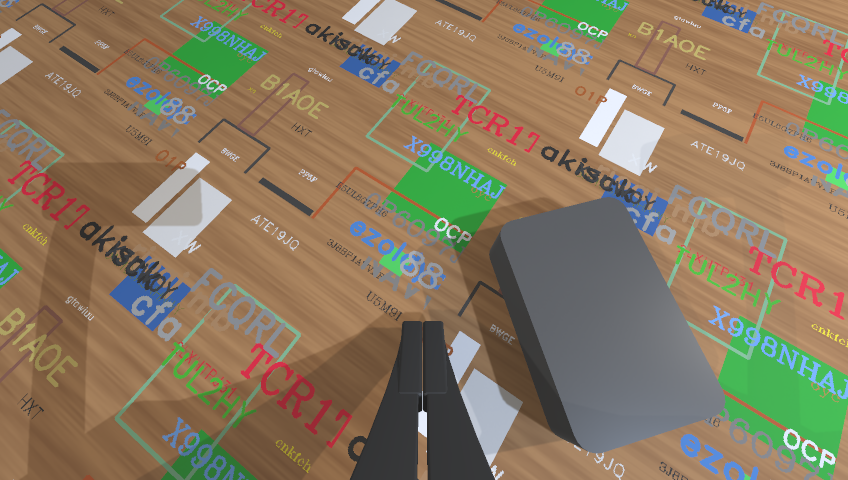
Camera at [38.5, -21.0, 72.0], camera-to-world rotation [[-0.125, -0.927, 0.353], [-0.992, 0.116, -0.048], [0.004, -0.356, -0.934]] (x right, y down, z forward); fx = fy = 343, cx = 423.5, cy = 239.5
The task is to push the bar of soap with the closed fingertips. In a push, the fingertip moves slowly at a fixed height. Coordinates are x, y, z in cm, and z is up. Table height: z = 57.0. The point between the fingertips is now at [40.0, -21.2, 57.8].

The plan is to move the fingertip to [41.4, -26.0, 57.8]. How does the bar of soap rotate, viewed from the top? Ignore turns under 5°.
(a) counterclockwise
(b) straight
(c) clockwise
c

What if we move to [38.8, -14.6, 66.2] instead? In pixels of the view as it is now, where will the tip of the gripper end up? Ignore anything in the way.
[5, 405]
